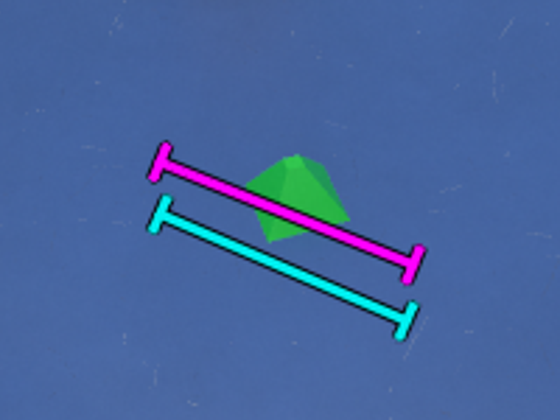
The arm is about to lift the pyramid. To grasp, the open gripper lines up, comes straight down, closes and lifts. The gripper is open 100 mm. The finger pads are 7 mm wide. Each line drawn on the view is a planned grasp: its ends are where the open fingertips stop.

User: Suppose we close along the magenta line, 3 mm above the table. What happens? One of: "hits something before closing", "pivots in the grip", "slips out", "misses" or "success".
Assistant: slips out
